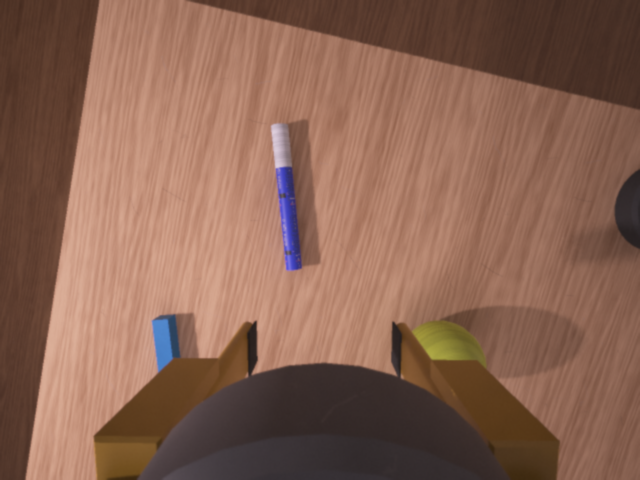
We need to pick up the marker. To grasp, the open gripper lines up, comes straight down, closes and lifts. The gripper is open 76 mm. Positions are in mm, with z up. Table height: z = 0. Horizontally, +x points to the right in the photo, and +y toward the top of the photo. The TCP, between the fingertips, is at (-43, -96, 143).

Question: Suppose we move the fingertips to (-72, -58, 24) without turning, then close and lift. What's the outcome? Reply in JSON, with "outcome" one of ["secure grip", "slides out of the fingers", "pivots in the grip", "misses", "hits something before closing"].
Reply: {"outcome": "misses"}

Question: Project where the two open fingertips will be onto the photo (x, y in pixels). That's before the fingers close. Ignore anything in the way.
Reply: (253, 249) and (333, 249)

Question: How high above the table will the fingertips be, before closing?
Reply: 24 mm
